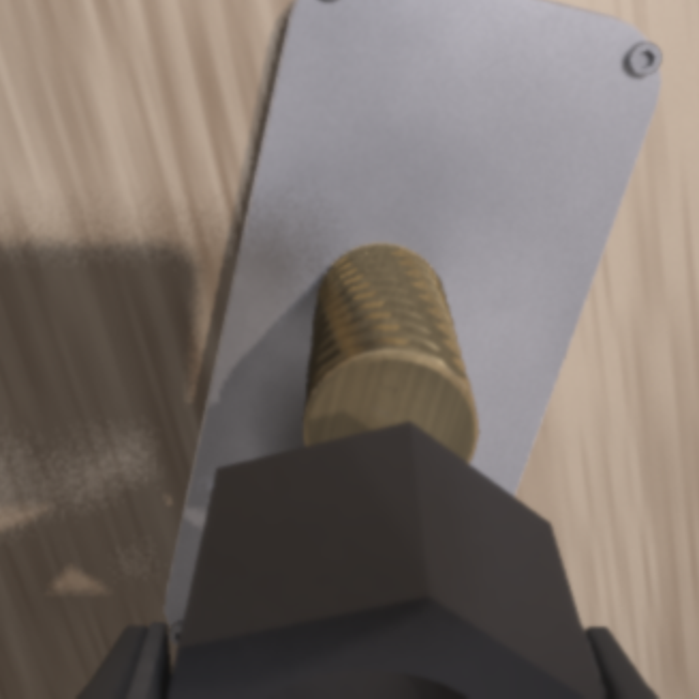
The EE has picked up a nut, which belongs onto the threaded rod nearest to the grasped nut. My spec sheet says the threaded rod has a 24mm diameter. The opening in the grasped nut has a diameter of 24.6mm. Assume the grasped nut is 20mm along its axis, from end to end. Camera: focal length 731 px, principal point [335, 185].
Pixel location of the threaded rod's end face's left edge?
[307, 436]
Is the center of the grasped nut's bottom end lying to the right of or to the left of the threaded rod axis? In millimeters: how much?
Left, 4 mm
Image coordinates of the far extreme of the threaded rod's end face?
[393, 504]
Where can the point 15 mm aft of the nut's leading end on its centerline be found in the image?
[367, 693]
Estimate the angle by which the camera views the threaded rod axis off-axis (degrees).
35°
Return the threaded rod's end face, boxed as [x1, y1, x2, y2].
[308, 359, 474, 504]
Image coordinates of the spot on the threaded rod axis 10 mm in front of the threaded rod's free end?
[395, 485]
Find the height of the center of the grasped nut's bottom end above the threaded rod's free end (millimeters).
12 mm
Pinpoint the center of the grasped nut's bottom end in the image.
[364, 561]
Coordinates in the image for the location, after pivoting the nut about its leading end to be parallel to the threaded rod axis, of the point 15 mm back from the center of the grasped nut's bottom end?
[367, 677]
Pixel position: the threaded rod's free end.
[391, 434]
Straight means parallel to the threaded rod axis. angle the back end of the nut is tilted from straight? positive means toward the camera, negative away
-9°
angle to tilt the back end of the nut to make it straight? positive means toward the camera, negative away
+9°
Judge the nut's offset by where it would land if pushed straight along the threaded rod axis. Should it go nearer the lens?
Yes
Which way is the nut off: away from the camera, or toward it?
away
